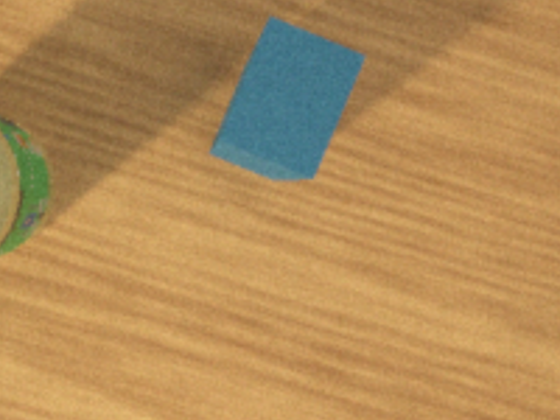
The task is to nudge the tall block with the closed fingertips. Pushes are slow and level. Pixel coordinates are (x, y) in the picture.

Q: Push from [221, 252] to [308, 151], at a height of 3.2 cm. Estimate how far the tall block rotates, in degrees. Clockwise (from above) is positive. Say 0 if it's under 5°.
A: -31
